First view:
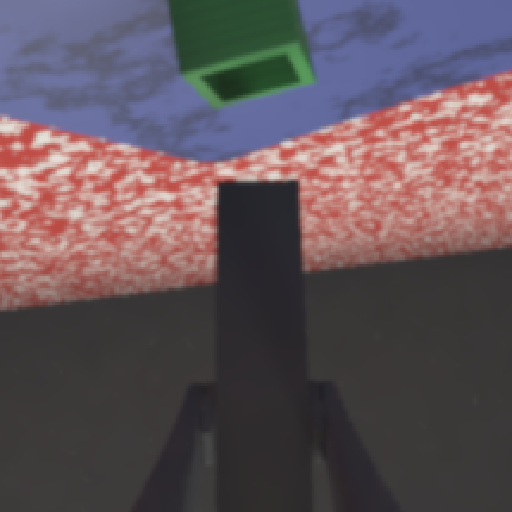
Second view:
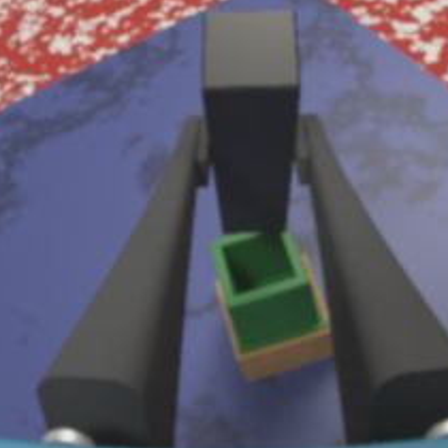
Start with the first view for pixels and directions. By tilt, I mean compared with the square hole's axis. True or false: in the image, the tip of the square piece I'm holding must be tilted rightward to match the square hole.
False

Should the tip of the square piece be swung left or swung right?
It should be swung left.

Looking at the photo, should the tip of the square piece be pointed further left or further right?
It should be pointed further left.

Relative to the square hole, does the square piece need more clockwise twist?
No.

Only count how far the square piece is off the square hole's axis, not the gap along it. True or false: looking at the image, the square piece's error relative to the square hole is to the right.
False

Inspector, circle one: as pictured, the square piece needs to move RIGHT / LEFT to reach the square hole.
Right

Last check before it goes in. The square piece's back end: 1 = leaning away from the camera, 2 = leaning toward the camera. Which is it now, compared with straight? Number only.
2

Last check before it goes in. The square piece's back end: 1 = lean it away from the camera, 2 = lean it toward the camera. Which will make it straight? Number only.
1
